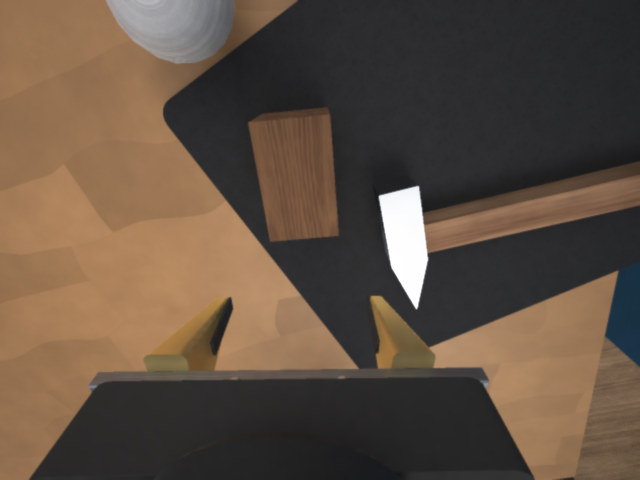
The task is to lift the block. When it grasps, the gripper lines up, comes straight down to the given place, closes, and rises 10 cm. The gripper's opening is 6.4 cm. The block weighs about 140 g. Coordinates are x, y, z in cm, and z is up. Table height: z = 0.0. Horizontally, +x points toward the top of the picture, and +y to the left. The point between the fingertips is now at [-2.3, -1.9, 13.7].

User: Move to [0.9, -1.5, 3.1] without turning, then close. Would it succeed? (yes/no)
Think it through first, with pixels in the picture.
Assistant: Open fingertips: [256, 176] and [343, 175]
Their height above the table: 3.1 cm
Way in: clear.
The fingers overlap it by 2.5 cm from their tips.
Width at the pads: 4.9 cm
Once gripped, the pads press on it about 5° from head-on.
Weight: about 140 g
Center of mass: [299, 172], 0.3 cm horizontally from the middle of where it's gripped
The pads can hold that.
Answer: yes

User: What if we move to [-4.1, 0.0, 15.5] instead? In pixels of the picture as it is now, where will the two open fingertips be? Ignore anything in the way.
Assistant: [187, 360] and [328, 358]

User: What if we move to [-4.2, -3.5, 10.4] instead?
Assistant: [277, 293] and [384, 292]

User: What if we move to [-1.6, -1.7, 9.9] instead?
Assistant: [244, 251] and [354, 250]

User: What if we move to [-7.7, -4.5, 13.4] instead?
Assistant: [292, 374] and [405, 373]

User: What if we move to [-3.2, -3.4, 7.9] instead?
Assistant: [279, 258] and [376, 256]

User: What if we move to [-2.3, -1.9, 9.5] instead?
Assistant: [249, 258] and [356, 257]

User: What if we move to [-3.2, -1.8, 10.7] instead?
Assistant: [245, 283] and [356, 282]

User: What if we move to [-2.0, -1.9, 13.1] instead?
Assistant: [234, 290] and [364, 289]
